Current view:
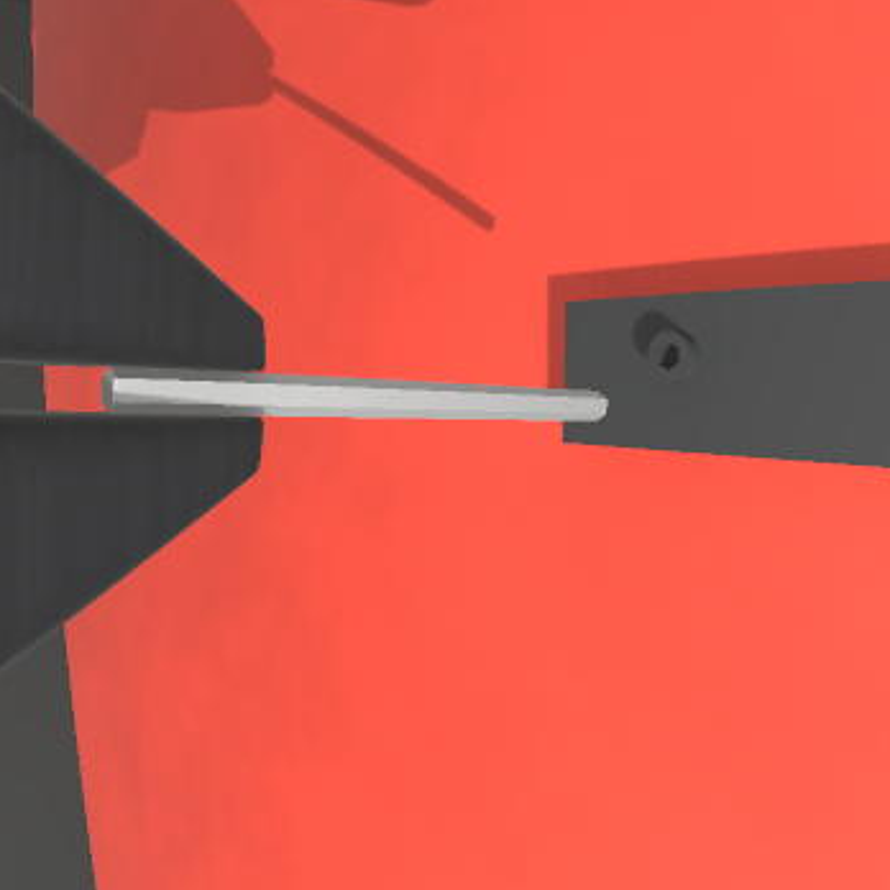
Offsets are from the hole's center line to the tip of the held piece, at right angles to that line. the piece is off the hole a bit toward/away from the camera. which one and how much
toward, 6 mm
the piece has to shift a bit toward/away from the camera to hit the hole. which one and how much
away, 6 mm
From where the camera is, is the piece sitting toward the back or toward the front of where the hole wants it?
front
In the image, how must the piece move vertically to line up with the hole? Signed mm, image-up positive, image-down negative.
+8 mm
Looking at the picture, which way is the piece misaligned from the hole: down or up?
Down
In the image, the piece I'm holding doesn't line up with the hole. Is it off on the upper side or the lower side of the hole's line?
lower
